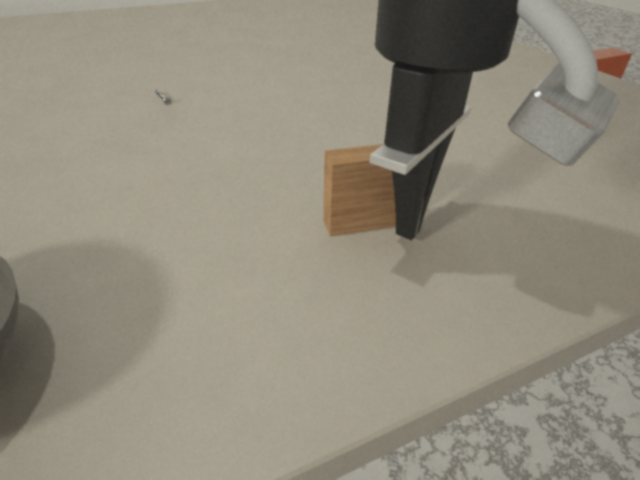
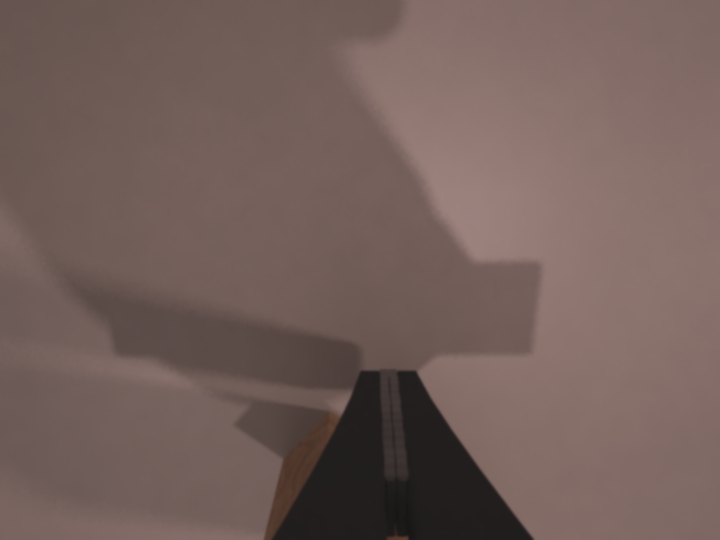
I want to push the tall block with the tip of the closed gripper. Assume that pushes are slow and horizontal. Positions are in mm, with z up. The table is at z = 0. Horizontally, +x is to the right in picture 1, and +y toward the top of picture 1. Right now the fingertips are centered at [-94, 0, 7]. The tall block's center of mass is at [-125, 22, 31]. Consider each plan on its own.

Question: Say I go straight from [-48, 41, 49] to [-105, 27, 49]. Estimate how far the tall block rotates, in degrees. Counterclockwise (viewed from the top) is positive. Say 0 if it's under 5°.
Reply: 0

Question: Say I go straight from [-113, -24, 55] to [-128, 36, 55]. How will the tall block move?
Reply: It starts to tip over.

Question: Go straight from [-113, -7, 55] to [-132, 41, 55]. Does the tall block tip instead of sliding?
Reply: Yes

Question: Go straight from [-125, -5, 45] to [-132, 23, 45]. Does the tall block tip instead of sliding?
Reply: Yes.

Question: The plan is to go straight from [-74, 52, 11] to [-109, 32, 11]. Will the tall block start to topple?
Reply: No.

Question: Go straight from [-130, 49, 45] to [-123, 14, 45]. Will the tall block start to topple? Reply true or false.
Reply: true
